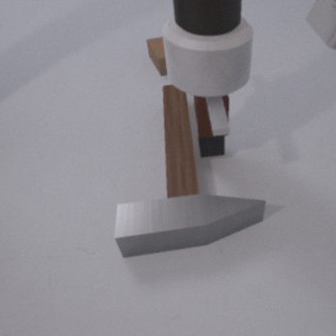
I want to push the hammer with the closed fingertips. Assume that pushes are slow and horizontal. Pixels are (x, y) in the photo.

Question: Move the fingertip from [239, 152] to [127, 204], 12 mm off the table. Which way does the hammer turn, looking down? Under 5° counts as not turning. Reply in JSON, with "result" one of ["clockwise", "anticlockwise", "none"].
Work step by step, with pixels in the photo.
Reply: In the photo, it goes mostly left.
The center of mass is at [180, 213].
The push's line passes above the center of mass.
Pushing left, above the center of mass, turns it counterclockwise.
Answer: {"result": "anticlockwise"}
